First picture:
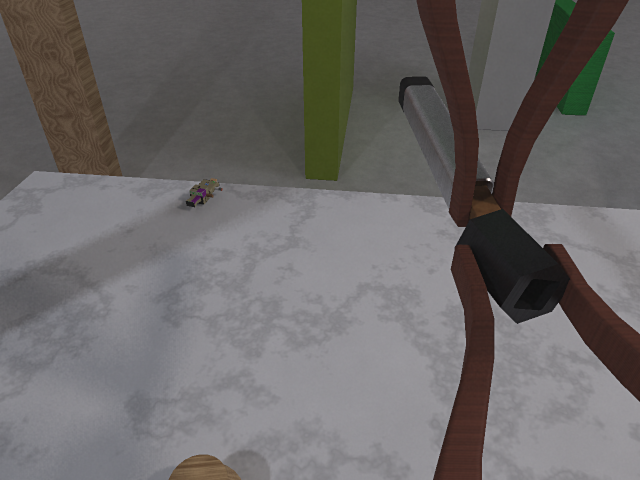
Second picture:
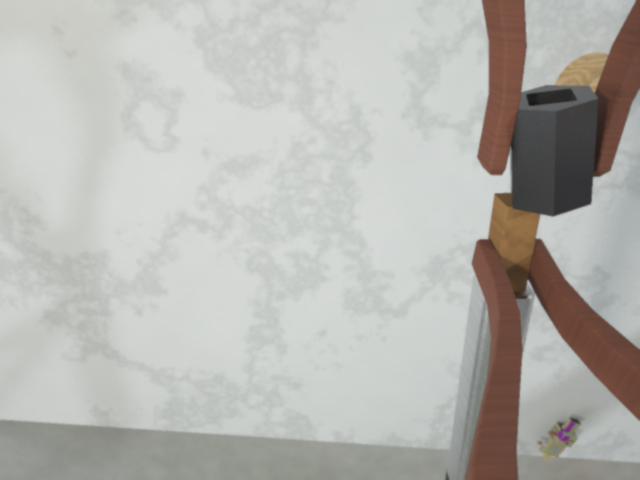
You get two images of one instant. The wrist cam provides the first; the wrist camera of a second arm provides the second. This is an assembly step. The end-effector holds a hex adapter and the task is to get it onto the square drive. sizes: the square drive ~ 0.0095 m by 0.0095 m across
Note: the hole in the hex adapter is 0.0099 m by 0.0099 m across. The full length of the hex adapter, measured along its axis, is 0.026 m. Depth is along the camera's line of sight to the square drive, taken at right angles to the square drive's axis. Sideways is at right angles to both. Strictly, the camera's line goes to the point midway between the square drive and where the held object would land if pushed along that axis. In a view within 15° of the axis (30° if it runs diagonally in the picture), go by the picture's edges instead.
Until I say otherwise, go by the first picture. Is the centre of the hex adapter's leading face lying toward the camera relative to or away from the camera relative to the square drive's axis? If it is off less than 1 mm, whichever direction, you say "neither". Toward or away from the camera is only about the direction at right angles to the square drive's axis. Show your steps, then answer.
The first picture: leading end at [485, 236], square drive at [497, 245]
The second picture: leading end at [548, 197], square drive at [517, 199]
Let g be the gap along the axis, d the offset away from the first picture's camera, and s the offset to the right in the first picture
s ≈ -1.9 mm
In the first picture it looks -3.6 mm out along the axis: 0.71 g + 0.71 d + 0.01 s = -3.6
In the second picture it looks 7.3 mm across the axis (right is positive): -0.85 d - 0.53 s = 7.3
Solving: g = 2.4 mm, d = -7.4 mm
=> Toward

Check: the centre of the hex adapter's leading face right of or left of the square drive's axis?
Left

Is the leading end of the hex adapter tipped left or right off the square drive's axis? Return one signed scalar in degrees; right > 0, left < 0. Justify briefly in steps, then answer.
Leading end at [485, 236]
20 mm back along its center line: [523, 280]
If it were straight, that would be at [510, 283]
The difference has a component of 13.9 px right
At about 3.95 px/mm, that's 13.9 / 3.95 = 3.5 mm
Its tail end leans asin(3.5 / 20) = 10° that way, so its leading end points left
=> -10

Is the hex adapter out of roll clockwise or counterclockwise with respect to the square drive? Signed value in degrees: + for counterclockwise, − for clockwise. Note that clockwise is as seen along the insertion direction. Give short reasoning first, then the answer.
Across its leading end, its midline runs from [470, 262] to [501, 209]
Matched to the square drive, that would run from [479, 261] to [491, 210]
So it's rolled about 19° clockwise
=> -19

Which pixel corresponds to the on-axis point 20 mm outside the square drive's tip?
[522, 290]

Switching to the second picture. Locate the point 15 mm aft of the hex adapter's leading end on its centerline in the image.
[549, 142]

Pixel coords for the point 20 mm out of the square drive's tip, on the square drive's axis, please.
[530, 124]

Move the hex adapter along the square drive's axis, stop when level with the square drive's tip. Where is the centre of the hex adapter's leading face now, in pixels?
[547, 206]

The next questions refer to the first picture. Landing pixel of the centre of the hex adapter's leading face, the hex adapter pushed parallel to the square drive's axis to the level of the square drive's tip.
[483, 232]
